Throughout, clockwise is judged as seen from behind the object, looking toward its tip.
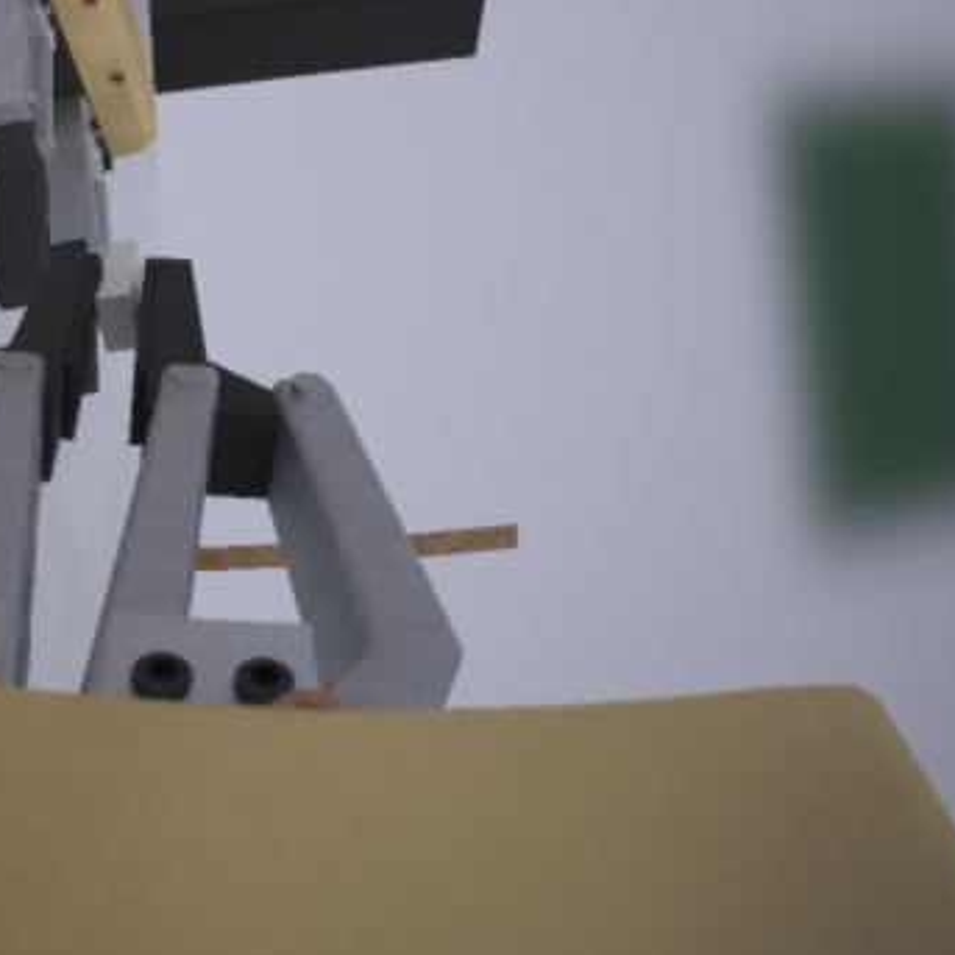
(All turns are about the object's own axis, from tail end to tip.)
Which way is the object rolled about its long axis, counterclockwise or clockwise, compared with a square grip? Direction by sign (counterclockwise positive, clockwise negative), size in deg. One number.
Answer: +13
